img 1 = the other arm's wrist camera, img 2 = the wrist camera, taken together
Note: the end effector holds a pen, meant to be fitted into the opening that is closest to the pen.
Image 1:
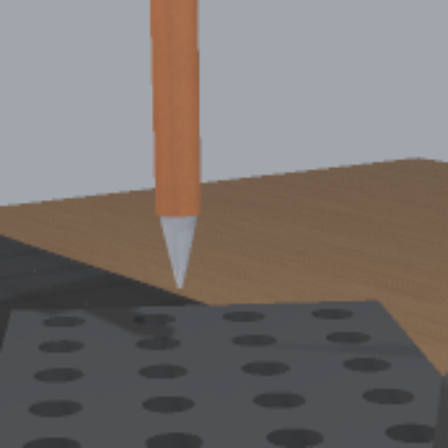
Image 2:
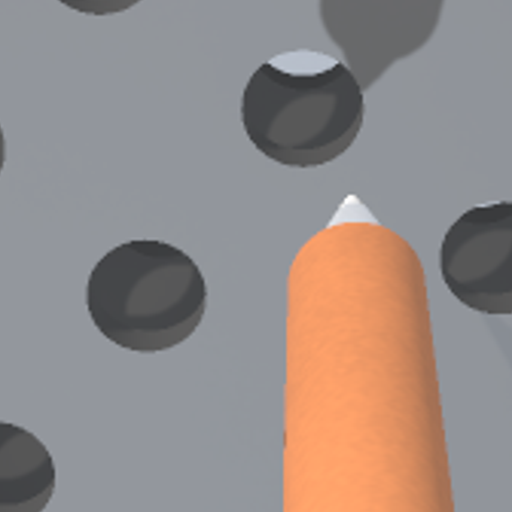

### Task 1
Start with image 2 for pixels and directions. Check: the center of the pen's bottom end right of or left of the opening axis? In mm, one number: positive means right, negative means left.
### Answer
4
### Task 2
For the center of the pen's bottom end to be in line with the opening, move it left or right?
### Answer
left
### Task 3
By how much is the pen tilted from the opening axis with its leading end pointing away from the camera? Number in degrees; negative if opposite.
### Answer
0
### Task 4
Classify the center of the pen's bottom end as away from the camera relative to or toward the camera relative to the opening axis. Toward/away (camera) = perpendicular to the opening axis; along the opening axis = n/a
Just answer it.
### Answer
away
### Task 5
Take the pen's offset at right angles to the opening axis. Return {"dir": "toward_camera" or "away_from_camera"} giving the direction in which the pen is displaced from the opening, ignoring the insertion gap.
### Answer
{"dir": "away_from_camera"}
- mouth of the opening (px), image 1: (158, 343)
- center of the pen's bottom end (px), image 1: (180, 287)
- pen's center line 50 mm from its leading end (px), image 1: (175, 67)
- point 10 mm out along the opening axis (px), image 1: (157, 302)
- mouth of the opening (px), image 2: (302, 109)
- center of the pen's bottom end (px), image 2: (352, 200)
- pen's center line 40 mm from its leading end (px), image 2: (363, 424)
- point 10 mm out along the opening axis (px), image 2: (302, 147)
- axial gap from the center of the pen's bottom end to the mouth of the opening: 14 mm
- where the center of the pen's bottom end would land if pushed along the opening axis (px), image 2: (349, 145)
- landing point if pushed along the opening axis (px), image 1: (181, 342)
